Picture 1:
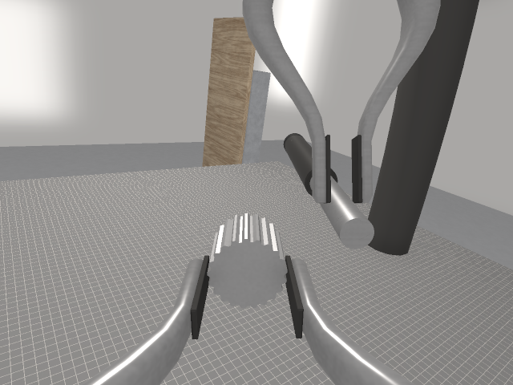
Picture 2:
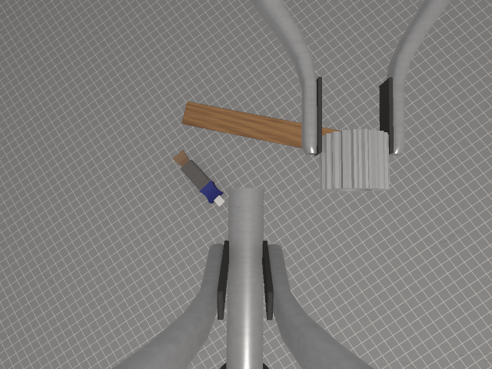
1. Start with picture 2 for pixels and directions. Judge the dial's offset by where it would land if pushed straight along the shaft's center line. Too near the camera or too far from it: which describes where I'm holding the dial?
Too far from it.
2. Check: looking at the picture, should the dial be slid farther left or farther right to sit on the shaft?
Farther left
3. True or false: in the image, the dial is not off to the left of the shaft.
True
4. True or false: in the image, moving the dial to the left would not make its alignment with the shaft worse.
True
